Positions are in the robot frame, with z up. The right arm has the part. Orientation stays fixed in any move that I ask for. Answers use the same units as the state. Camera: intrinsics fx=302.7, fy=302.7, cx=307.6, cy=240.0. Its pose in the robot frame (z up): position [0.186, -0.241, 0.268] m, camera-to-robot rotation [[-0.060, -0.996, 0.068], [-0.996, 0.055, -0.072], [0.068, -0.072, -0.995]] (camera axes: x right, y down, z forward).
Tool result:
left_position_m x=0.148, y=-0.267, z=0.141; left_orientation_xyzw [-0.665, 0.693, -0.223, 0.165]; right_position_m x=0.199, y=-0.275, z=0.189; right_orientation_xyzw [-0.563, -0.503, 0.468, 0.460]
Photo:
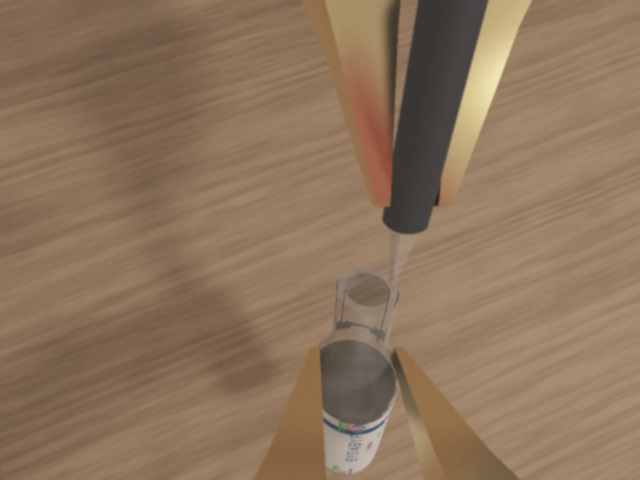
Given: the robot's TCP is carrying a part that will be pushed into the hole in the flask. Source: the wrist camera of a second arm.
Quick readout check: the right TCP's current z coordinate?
0.189 m
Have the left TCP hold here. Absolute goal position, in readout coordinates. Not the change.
x=0.148, y=-0.267, z=0.141
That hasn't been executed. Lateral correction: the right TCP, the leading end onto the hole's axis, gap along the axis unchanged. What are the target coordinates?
x=0.199, y=-0.267, z=0.188
